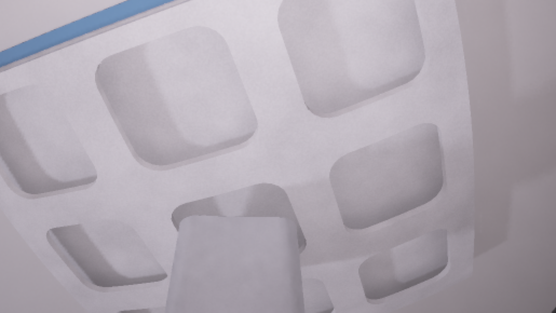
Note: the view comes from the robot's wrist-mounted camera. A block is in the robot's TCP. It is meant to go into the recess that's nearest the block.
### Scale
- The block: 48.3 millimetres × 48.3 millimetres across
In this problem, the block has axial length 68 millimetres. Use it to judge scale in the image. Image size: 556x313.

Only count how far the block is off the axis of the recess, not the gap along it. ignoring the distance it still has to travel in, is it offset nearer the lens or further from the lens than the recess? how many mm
further from the lens, 3 mm
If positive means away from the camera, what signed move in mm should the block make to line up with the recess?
-3 mm
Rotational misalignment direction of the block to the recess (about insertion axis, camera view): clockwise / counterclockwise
clockwise
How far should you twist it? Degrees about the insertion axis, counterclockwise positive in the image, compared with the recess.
+20
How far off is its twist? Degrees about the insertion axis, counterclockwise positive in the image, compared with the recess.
-20
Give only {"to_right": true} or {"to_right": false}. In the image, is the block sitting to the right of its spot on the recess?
{"to_right": false}
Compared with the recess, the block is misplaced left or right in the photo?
Left
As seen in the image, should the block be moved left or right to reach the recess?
Right
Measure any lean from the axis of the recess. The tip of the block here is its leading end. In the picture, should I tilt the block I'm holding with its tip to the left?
Yes
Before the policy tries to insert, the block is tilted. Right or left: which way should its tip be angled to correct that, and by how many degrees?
Left, 3 degrees
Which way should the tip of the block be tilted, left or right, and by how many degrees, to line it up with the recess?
Left, 3 degrees
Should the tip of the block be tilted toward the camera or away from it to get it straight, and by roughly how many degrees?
Away from the camera, 8°
